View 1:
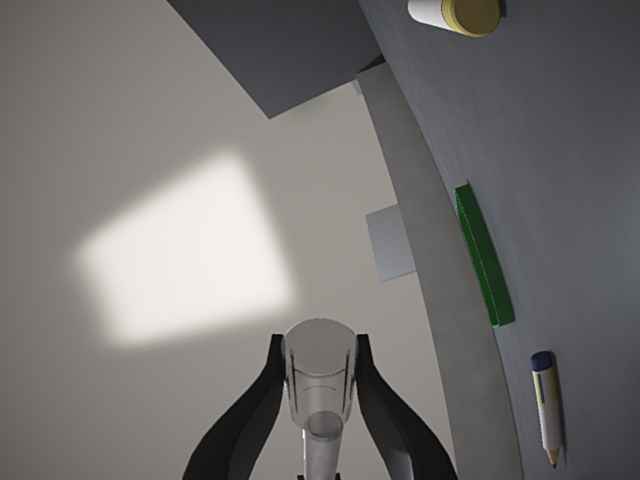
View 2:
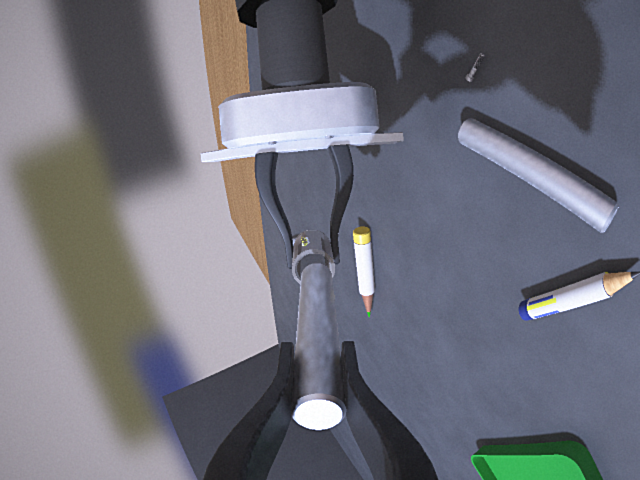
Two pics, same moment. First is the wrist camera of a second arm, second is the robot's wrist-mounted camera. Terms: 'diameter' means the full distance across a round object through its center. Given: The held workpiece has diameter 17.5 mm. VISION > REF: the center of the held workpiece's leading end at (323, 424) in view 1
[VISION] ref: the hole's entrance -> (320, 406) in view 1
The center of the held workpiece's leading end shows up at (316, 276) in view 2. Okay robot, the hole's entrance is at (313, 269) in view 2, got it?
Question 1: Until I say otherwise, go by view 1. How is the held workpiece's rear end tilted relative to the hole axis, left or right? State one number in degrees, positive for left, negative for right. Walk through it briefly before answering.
Leading end at (323, 424)
50 mm back along its center line: (320, 467)
If it were straight, that would be at (322, 467)
The difference has a component of 2.3 px left
At about 1.84 px/mm, that's 2.3 / 1.84 = 1.2 mm
Its rear end leans asin(1.2 / 50) = 1° that way, so its leading end points right
=> +1

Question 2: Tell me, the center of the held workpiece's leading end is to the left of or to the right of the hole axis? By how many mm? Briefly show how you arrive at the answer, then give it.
Leading end at (323, 424), hole at (320, 406)
Gap along the axis ≈ 12.4 mm
Pushed straight in, it lands at (323, 409)
Its miss has a component of 3.9 px right
Scale that way ≈ 2.45 px/mm
Offset = 3.9 / 2.45 = 1.6 mm
=> right, 1.6 mm

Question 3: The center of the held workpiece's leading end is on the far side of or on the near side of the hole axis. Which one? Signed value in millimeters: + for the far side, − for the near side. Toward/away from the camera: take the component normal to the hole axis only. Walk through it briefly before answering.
View 1: leading end at (323, 424), hole at (320, 406)
View 2: leading end at (316, 276), hole at (313, 269)
Let g be the gap along the axis, d the offset away from view 1's camera, and s the offset to the right in view 1
s ≈ 1.6 mm
In view 1 it looks 7.9 mm out along the axis: 0.55 g - 0.83 d + 0.01 s = 7.9
In view 2 it looks 3.9 mm out along the axis: 0.42 g + 0.91 d - 0.05 s = 3.9
Solving: g = 12.3 mm, d = -1.3 mm
=> -1.3
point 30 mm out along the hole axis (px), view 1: (320, 439)
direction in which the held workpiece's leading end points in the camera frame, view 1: [0.03, -0.88, -0.48]
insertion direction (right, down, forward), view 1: [0.00, -0.88, -0.48]
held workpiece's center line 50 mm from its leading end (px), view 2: (317, 326)
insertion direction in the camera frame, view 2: [-0.04, -0.34, 0.94]
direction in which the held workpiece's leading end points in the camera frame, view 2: [-0.01, -0.34, 0.94]
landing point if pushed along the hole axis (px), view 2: (315, 267)

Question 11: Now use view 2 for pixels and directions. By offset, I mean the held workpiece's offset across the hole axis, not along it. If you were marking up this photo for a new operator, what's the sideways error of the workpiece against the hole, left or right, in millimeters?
Right, 1.5 mm

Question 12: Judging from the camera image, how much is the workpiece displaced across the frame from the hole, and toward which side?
1.5 mm toward the right
